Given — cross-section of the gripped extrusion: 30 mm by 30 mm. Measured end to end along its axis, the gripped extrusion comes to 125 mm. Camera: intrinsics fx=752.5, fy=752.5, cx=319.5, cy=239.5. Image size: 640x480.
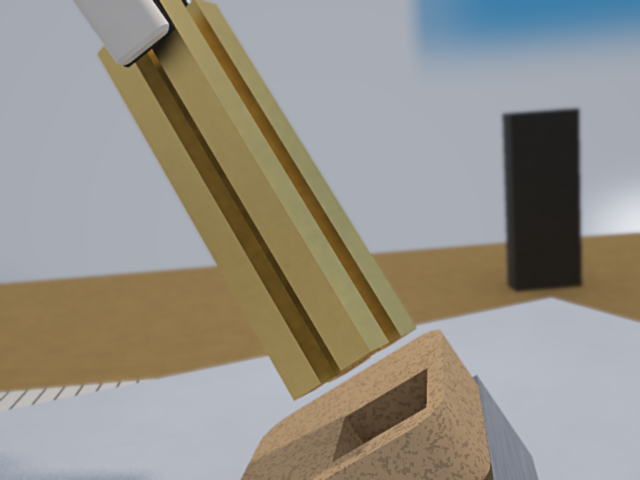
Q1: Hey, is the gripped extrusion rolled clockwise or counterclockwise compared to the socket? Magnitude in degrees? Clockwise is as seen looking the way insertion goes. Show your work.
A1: Across its tip, its midline runs from [321, 386] to [395, 339]
Matched to the socket, that would run from [315, 389] to [400, 337]
So it's rolled about 17° clockwise
So: clockwise, 17°
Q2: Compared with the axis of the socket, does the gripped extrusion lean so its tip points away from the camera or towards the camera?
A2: towards
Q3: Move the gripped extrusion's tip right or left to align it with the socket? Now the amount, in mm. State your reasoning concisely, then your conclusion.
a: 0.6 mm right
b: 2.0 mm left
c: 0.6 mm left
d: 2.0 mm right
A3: Tip at [357, 363], socket at [382, 412]
Gap along the axis ≈ 16.0 mm
Pushed straight in, it lands at [388, 408]
Its miss has a component of 7.0 px right
Scale that way ≈ 3.45 px/mm
Offset = 7.0 / 3.45 = 2.0 mm
So: b
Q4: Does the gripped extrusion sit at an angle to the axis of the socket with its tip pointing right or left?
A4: left
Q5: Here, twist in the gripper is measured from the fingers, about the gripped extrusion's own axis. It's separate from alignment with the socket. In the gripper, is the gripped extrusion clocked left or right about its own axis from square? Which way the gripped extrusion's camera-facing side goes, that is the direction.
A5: left
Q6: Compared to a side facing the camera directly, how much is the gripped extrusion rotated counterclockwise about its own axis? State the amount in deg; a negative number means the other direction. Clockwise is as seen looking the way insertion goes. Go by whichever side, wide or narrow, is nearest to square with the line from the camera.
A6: -32
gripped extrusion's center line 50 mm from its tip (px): [271, 220]
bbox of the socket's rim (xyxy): [331, 367, 427, 462]
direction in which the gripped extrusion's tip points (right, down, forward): [0.51, 0.84, -0.21]
